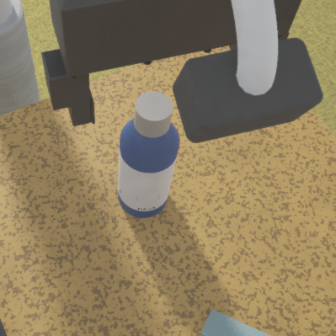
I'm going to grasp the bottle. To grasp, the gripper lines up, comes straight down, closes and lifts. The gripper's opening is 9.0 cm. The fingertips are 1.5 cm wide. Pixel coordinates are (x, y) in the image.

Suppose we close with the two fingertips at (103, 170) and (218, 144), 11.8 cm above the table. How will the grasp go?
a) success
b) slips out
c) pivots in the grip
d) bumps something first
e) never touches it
e
